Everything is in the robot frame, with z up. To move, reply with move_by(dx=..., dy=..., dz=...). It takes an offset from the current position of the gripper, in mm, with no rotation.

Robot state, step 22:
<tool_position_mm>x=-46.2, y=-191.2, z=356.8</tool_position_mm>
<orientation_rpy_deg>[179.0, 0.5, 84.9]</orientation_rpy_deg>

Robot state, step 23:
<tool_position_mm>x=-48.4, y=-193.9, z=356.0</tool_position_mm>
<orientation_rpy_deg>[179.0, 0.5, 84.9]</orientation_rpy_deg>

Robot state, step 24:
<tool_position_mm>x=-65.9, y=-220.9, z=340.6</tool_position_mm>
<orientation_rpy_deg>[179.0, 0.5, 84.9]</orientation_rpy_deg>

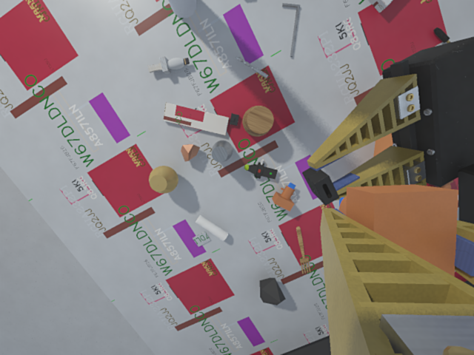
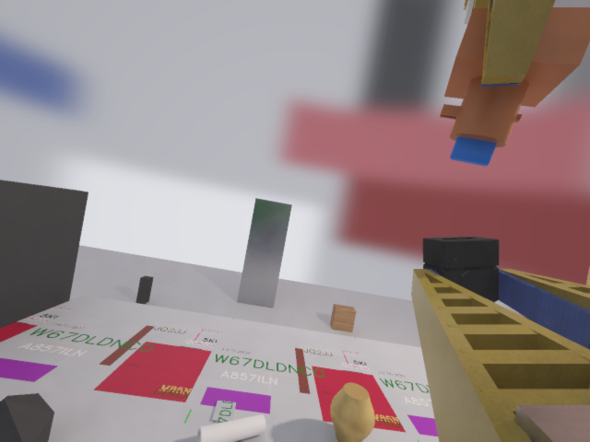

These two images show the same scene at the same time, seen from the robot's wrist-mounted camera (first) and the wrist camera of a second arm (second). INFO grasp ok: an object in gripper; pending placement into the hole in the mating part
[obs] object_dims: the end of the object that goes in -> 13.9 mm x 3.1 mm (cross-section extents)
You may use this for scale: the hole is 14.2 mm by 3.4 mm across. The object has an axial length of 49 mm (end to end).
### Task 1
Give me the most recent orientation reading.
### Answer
[179.0, 0.5, 84.9]

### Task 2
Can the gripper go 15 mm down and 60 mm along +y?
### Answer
move_by(dx=0.0, dy=60.0, dz=-15.0)
